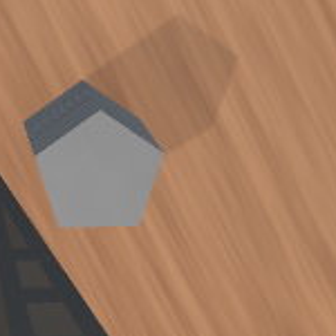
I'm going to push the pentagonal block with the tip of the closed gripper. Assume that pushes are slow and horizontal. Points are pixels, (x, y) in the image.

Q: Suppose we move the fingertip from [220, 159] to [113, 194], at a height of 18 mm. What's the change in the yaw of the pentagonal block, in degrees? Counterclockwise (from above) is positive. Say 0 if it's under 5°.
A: -25
